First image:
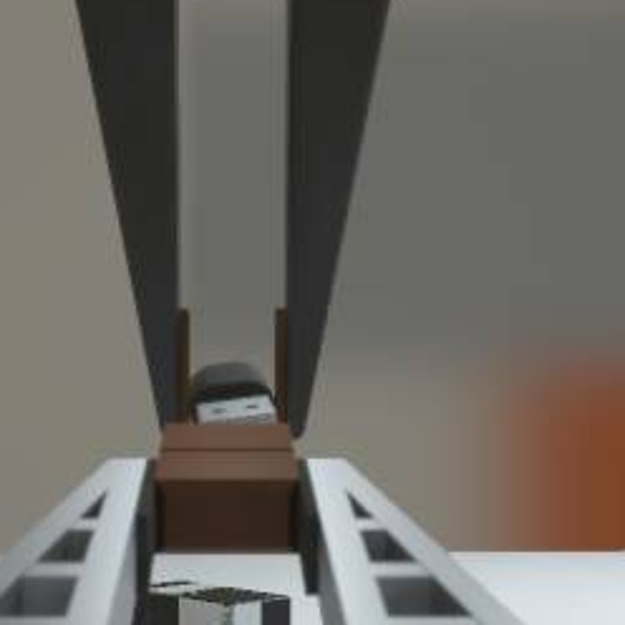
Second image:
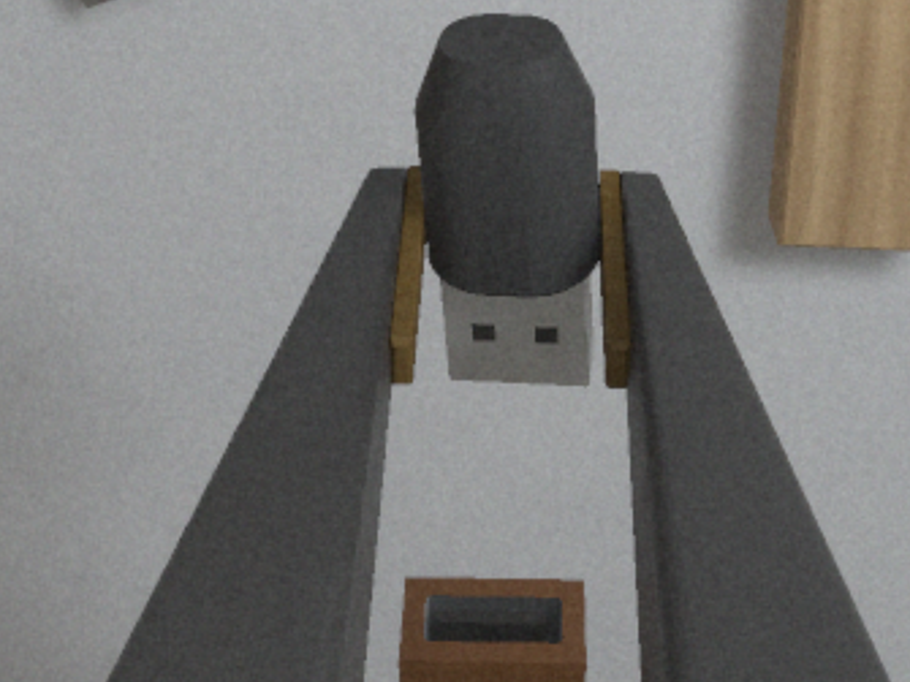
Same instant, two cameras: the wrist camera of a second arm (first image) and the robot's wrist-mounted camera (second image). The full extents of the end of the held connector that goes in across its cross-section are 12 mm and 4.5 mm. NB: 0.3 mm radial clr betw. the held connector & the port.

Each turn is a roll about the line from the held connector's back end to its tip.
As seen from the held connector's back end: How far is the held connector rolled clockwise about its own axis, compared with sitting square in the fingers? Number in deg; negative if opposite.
7
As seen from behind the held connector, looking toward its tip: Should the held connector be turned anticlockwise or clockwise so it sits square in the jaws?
anticlockwise
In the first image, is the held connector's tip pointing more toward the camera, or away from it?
toward
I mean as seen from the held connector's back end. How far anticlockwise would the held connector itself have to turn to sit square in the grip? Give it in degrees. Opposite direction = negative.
7
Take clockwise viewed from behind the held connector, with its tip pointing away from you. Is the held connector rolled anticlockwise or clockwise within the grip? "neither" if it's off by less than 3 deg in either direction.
clockwise
